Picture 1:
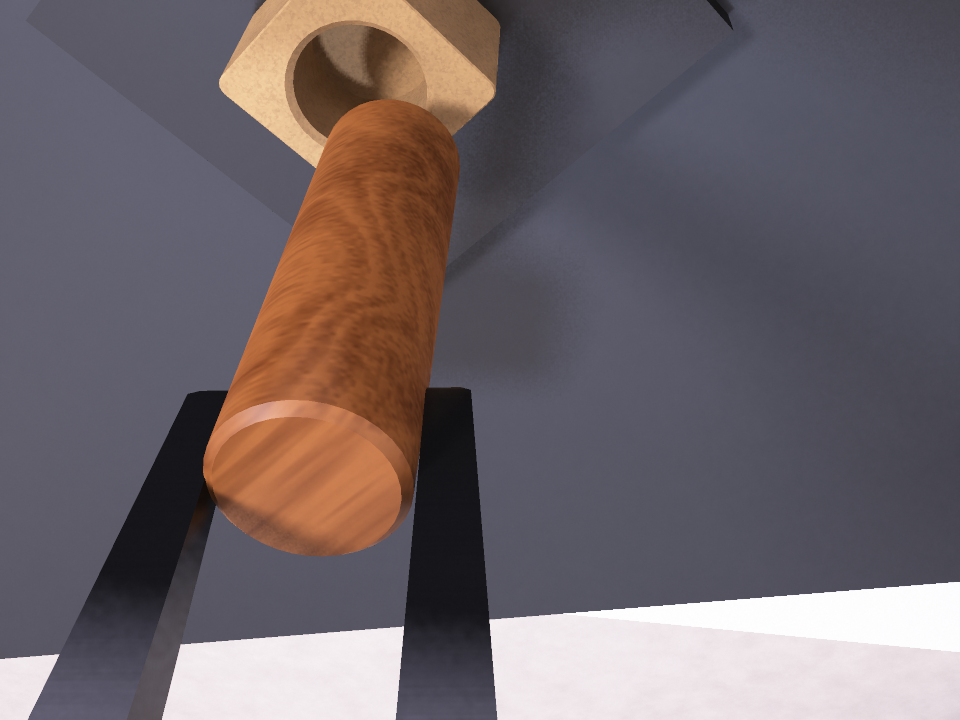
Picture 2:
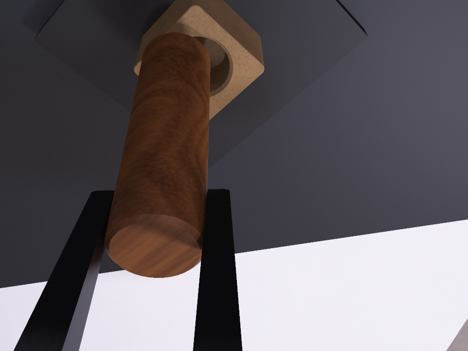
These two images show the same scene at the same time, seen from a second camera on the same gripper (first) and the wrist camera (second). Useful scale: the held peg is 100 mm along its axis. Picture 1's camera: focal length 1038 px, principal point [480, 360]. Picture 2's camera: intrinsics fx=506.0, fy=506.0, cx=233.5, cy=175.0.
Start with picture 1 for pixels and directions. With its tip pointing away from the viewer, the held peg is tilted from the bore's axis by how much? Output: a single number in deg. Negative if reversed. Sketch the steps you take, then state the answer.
Tip at [393, 160]
50 mm back along its center line: [359, 289]
If it were straight, that would be at [362, 307]
The difference has a component of 16.5 px toward the viewer
At about 4.56 px/mm, that's 16.5 / 4.56 = 3.6 mm
Its tail end leans asin(3.6 / 50) = 4° that way, so its tip points away from the viewer
So: 4
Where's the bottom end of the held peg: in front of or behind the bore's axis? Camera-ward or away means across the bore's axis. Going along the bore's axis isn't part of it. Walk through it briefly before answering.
Picture 1: tip at [393, 160], bore at [359, 92]
Picture 2: tip at [176, 61], bore at [197, 68]
Let g be the gap along the axis, d the offset away from picture 1's camera, and s the offset to the right in picture 1
s ≈ 10.3 mm
In picture 1 it looks 11.0 mm out along the axis: 0.47 g + 0.88 d - 0.04 s = 11.0
In picture 2 it looks -1.9 mm out along the axis: 0.47 g - 0.87 d - 0.15 s = -1.9
Solving: g = 11.7 mm, d = 6.7 mm
So: behind
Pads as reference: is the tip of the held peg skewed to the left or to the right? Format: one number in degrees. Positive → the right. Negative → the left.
2
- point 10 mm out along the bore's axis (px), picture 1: [352, 115]
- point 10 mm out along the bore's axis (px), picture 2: [197, 78]
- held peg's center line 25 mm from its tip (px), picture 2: [172, 95]
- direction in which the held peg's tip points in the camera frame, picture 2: [-0.02, -0.69, 0.72]
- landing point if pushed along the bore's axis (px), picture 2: [178, 48]
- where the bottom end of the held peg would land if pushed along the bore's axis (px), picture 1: [399, 133]
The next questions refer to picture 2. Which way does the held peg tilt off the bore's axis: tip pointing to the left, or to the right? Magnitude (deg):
left, 1°
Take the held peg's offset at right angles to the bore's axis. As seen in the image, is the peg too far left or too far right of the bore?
Too far left
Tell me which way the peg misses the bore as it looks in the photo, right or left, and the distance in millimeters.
Left, 9.4 millimeters
